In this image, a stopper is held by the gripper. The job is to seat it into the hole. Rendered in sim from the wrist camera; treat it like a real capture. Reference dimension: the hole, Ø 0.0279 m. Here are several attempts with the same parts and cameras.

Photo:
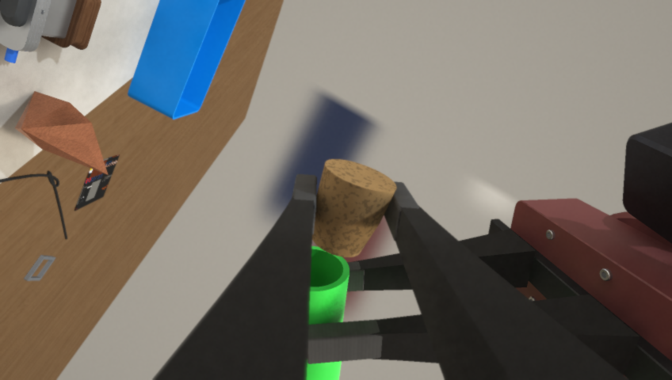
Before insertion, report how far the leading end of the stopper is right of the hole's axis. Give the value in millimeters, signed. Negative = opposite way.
9.7
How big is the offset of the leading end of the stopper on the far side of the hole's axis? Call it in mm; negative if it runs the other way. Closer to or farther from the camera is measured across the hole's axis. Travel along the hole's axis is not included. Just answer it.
0.8
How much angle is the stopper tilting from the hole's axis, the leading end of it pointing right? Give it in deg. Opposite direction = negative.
-12
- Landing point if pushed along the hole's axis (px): (333, 267)
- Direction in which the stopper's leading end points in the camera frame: [-0.30, 0.89, 0.35]

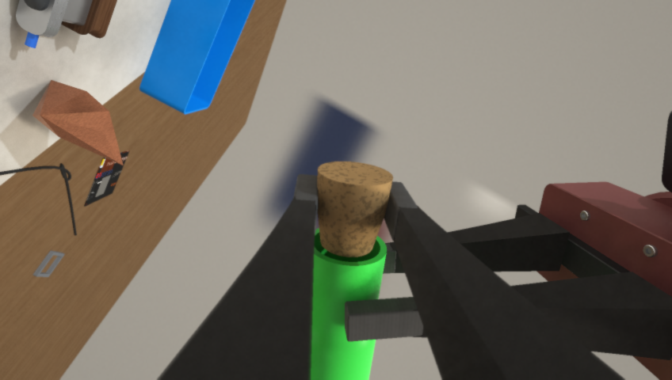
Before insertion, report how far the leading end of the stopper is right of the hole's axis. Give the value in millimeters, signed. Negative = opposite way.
0.0
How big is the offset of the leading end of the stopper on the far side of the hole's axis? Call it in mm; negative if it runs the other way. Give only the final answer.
0.0
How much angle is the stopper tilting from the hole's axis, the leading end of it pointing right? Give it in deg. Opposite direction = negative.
0
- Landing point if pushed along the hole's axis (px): (346, 243)
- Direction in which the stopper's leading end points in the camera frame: [-0.10, 0.93, 0.35]
